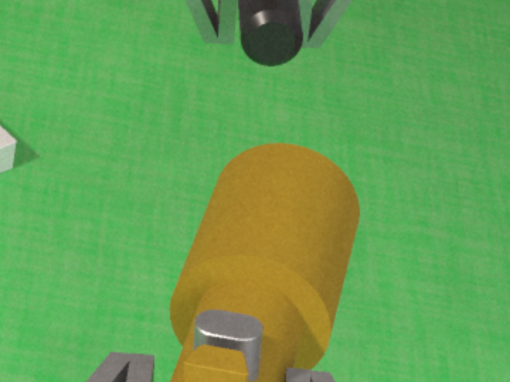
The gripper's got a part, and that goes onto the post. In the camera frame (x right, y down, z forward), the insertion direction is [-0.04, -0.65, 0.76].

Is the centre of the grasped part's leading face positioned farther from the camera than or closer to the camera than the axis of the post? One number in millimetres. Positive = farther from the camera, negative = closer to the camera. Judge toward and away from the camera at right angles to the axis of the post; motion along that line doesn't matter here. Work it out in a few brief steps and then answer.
Leading end at (286, 205), post at (272, 42)
Gap along the axis ≈ 30.2 mm
Pushed straight on, it lands at (271, 52)
Its miss has a component of 10.2 px farther from the camera
Scale that way ≈ 7.96 px/mm
Offset = 10.2 / 7.96 = 1.3 mm
So: 1.3
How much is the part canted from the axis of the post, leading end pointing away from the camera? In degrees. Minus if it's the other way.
2
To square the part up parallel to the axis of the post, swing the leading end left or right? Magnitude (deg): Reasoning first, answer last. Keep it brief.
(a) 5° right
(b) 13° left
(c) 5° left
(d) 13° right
Leading end at (286, 205)
20 mm back along its center line: (246, 331)
If it were straight, that would be at (299, 337)
The difference has a component of 52.5 px left
At about 11.53 px/mm, that's 52.5 / 11.53 = 4.6 mm
Its back end leans asin(4.6 / 20) = 13° that way, so its leading end points right
So: b
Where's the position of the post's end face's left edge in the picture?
(249, 45)
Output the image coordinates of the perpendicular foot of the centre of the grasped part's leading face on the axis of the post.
(287, 194)
